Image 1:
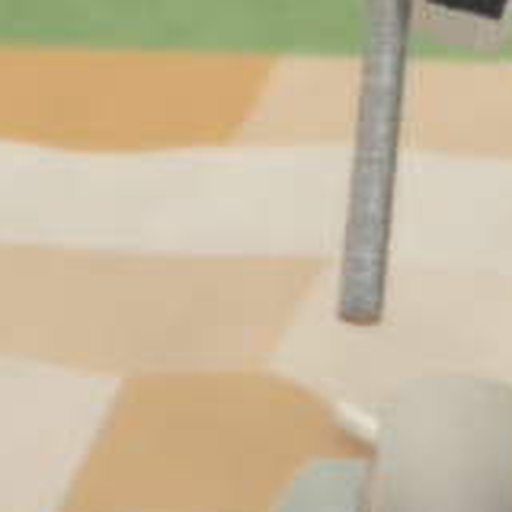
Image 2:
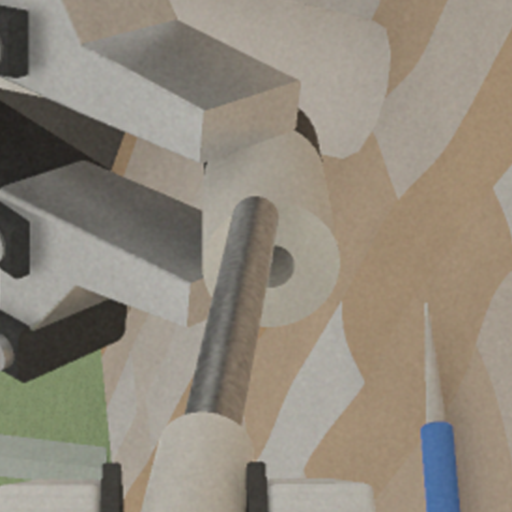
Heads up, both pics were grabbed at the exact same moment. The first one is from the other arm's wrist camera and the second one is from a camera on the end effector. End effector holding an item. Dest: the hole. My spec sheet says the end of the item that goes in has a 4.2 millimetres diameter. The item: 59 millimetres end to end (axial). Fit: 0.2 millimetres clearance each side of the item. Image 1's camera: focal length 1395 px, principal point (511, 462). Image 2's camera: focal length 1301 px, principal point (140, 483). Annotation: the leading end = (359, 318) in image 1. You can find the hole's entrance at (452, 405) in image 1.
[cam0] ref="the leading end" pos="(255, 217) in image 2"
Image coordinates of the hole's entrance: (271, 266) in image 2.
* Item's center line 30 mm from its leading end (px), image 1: (387, 30)
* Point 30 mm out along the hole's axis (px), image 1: (454, 132)
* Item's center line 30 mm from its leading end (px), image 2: (213, 415)
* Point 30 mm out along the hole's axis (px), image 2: (286, 437)
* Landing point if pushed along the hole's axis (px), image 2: (253, 183)
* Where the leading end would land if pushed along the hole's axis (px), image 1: (356, 393)

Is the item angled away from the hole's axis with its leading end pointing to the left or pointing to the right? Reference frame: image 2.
Right

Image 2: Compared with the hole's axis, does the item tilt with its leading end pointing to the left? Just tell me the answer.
No

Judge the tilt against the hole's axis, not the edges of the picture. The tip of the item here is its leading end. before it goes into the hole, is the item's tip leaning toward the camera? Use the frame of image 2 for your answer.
yes

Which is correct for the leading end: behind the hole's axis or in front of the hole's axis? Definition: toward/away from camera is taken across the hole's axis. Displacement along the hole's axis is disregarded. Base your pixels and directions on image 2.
In front

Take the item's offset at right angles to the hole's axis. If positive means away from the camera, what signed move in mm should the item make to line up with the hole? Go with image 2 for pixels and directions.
+8.8 mm

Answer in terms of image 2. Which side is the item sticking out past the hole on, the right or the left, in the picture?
left
